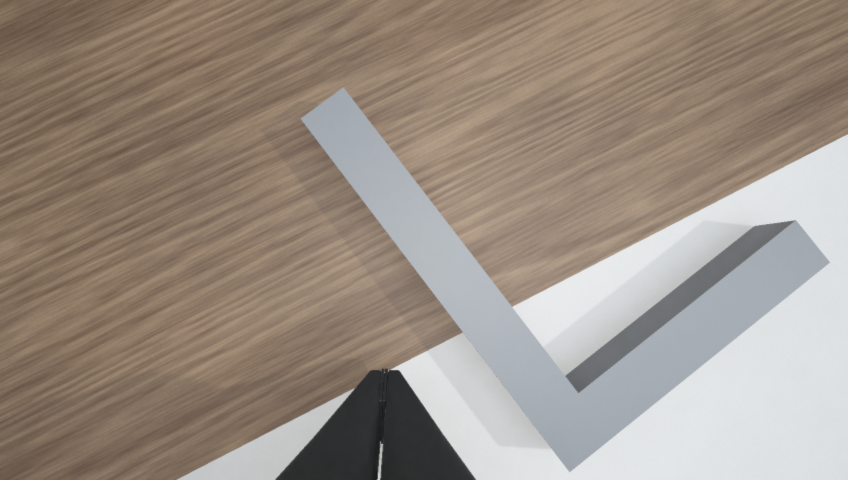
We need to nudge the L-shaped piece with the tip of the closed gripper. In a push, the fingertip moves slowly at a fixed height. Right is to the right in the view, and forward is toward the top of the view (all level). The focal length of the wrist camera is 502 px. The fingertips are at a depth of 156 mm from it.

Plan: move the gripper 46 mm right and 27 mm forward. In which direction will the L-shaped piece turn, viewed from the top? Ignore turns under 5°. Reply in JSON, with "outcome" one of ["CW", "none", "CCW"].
{"outcome": "none"}

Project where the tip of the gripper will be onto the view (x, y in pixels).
(531, 301)

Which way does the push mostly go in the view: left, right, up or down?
right

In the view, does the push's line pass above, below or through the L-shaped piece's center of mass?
Through it

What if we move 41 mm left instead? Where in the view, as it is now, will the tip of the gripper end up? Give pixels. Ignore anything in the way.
(252, 389)
